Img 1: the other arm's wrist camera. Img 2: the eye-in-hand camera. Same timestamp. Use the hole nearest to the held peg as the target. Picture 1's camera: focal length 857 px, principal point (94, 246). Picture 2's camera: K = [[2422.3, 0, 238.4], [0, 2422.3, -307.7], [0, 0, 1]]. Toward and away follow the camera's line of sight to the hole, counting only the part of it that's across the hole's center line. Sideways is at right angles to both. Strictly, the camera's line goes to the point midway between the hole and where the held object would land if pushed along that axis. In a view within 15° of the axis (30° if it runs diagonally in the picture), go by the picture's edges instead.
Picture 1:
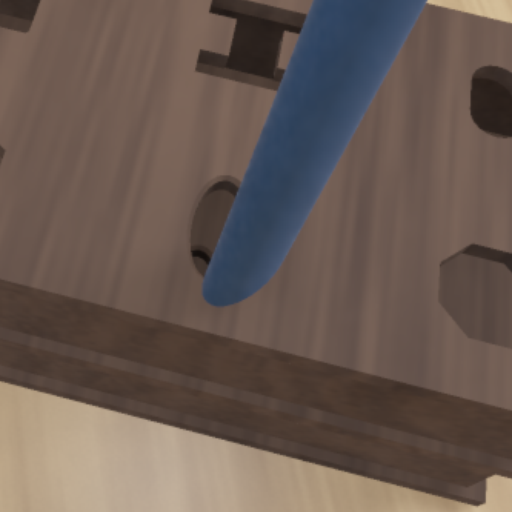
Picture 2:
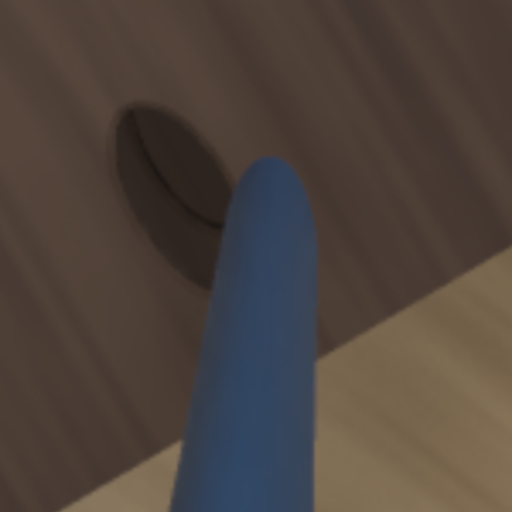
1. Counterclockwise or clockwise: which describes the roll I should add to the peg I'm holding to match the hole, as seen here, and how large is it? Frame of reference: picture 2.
Counterclockwise, 31°.

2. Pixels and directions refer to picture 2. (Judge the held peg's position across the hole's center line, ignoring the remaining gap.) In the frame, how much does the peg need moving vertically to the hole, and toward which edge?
4.1 mm, toward the top edge

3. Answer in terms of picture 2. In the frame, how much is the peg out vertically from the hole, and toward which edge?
4.1 mm, toward the bottom edge

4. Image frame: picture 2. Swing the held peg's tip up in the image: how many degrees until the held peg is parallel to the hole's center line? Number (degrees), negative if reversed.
1
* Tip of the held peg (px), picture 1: (245, 264)
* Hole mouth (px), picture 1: (219, 226)
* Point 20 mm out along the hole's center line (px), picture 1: (250, 153)
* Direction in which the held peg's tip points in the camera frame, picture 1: [-0.06, 0.48, 0.88]
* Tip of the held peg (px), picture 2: (269, 259)
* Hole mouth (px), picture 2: (181, 201)
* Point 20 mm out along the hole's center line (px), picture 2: (171, 255)
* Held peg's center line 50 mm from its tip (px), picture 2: (251, 437)
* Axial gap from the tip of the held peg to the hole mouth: 3.7 mm
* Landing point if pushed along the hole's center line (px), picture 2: (269, 249)
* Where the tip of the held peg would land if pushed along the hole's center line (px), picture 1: (240, 275)

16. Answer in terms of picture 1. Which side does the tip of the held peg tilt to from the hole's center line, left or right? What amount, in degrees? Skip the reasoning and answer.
Right, 1°

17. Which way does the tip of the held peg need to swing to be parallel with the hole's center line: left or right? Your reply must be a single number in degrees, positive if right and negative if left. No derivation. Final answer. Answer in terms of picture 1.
-1
